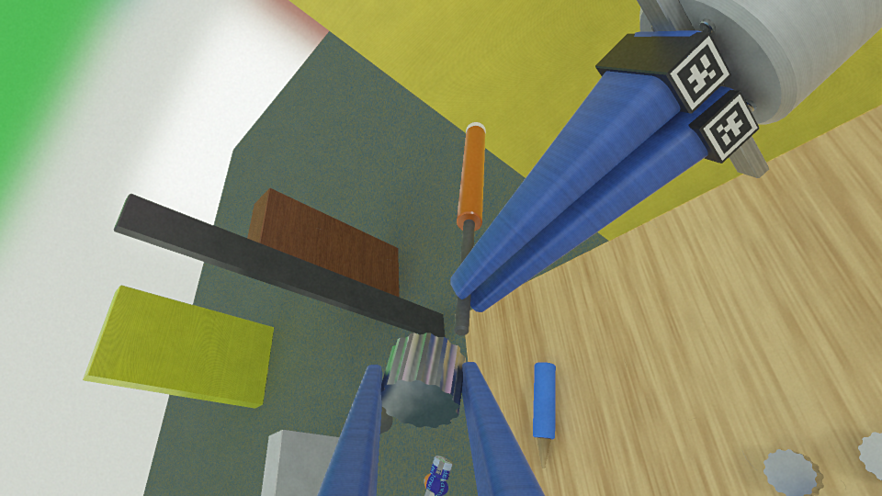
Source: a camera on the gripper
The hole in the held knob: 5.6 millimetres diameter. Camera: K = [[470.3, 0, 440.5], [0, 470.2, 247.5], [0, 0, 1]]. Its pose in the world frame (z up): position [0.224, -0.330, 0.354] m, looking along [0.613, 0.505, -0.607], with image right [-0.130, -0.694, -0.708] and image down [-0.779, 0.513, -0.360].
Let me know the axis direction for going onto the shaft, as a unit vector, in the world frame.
[0.95, 0.00, -0.30]
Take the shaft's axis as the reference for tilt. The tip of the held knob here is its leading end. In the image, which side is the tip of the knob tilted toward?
Right
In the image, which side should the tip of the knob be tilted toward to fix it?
Left
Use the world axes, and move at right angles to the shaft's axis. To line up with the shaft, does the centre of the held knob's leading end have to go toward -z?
Yes
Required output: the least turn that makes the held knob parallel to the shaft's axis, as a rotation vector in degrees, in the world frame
[1, -3, 2]
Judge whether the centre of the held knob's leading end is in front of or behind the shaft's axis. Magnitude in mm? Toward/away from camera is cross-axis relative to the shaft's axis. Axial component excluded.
4.3 mm in front
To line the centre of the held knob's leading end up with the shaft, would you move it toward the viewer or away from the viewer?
Away
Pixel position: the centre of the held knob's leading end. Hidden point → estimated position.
(428, 357)
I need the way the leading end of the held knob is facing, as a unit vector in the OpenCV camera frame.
[0.15, -0.62, 0.77]
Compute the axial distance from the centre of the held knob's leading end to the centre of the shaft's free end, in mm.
15.6
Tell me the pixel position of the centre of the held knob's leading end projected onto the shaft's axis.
(458, 369)
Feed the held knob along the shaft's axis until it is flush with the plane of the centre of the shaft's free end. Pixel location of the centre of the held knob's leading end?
(433, 321)
